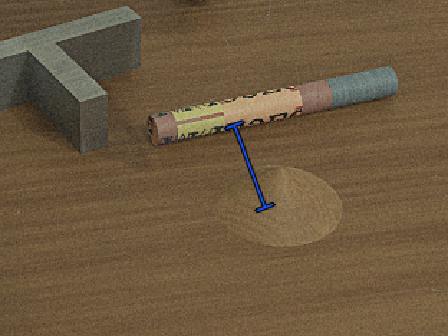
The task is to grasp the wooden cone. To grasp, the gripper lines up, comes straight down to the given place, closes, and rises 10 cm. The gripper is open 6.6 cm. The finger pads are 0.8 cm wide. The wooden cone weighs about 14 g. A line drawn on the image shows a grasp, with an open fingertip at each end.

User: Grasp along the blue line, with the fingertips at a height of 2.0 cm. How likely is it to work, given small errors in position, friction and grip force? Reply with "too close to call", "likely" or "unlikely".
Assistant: unlikely
